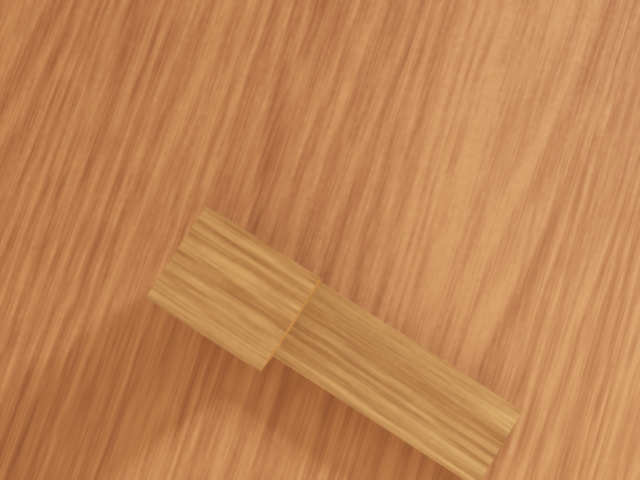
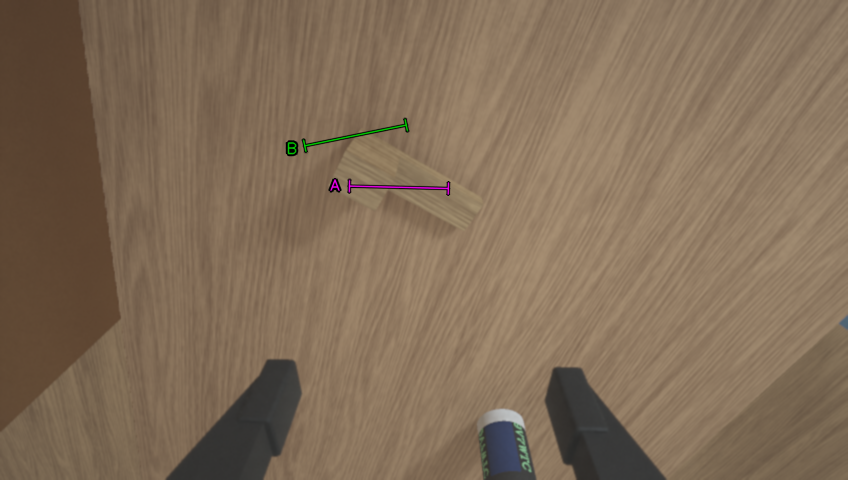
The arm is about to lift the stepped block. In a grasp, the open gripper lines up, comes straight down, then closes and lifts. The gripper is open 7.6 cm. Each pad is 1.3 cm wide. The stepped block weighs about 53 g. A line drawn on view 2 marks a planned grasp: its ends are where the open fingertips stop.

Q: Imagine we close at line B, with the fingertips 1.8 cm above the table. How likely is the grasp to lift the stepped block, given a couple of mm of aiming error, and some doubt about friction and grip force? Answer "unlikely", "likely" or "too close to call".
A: unlikely
